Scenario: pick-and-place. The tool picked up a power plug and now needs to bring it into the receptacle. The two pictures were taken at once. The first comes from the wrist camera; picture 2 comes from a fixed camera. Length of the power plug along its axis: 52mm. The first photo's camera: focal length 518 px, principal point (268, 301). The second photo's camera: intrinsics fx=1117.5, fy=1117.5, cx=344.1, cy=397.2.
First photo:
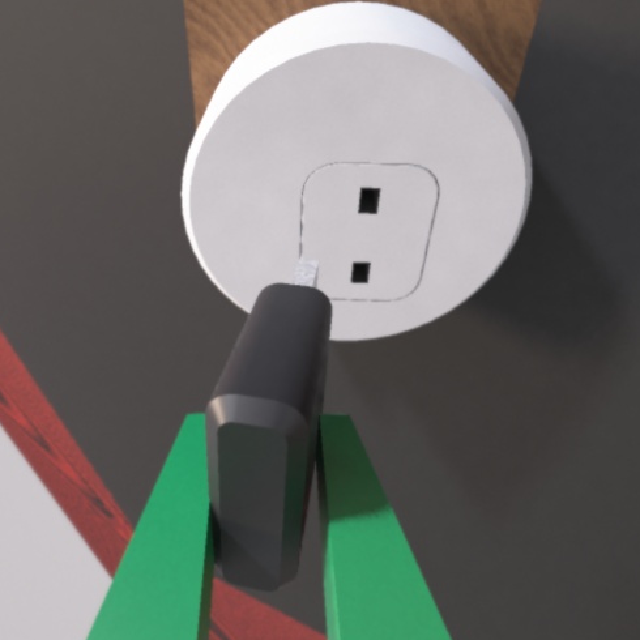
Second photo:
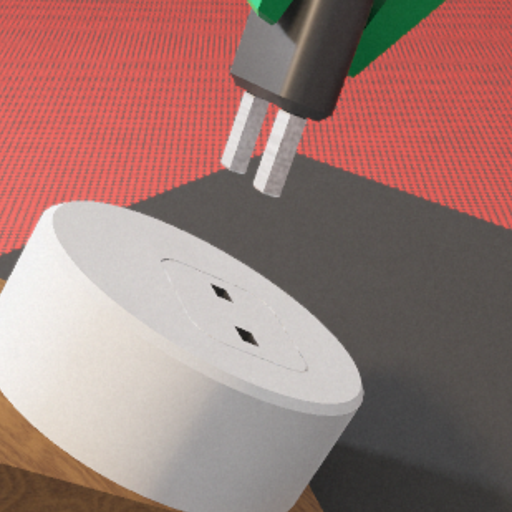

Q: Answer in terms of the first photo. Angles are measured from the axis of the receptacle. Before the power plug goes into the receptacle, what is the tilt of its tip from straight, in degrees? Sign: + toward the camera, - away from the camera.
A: -10°
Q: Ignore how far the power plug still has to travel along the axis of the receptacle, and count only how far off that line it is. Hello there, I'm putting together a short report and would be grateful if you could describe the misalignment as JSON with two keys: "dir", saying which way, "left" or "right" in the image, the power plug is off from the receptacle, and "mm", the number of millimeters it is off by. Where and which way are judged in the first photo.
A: {"dir": "left", "mm": 15.0}
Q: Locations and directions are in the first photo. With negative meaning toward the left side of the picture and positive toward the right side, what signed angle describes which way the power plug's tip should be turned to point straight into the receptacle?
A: -7°
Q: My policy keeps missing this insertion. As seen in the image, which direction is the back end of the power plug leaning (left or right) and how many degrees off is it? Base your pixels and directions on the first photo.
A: Left, 7 degrees
